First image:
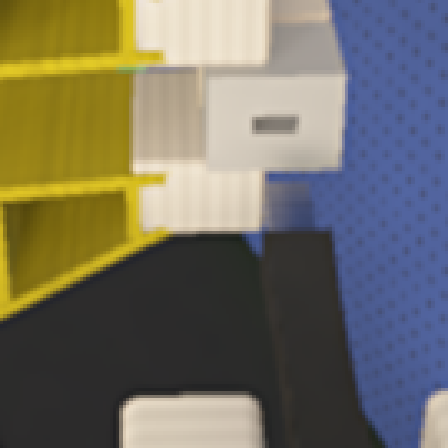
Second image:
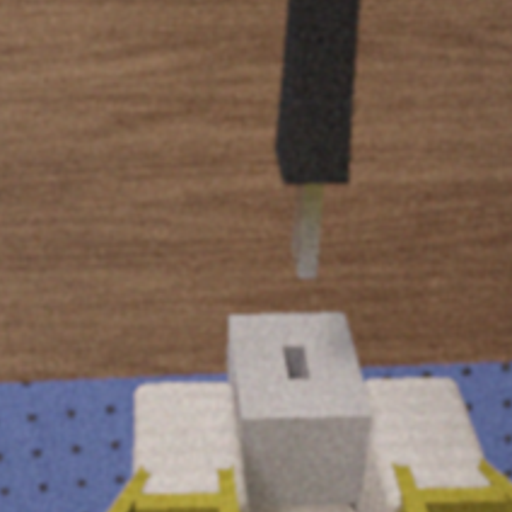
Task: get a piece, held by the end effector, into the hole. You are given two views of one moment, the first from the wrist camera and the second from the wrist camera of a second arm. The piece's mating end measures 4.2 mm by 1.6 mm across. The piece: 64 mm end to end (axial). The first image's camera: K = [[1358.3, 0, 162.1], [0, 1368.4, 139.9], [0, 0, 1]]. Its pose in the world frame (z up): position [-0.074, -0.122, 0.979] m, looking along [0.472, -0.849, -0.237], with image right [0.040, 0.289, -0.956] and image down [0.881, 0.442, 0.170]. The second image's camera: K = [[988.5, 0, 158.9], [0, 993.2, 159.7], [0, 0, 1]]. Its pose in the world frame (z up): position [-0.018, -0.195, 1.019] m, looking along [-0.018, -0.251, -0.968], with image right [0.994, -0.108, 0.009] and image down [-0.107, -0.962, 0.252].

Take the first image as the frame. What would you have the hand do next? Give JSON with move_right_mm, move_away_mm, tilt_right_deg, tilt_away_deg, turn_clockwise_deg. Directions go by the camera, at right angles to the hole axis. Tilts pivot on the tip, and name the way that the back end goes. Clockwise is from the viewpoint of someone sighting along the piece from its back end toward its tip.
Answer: {"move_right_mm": 0.0, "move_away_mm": 0.0, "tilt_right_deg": 0, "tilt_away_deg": 0, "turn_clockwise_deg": 0}
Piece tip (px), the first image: (285, 188)
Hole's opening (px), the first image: (274, 124)
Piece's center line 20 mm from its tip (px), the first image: (308, 328)
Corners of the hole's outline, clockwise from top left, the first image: (252, 116), (298, 115), (297, 132), (251, 133)
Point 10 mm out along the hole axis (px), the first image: (284, 181)
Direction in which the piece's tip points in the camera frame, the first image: [-0.02, -0.55, 0.84]
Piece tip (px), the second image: (303, 264)
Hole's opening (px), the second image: (296, 362)
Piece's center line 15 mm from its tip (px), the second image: (314, 111)
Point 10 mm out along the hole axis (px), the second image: (302, 275)
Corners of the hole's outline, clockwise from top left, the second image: (281, 345), (303, 345), (311, 379), (288, 380)
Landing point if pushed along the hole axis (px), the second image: (296, 362)
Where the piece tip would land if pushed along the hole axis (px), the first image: (274, 124)
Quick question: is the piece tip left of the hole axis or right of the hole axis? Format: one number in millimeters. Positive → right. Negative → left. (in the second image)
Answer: 0.0
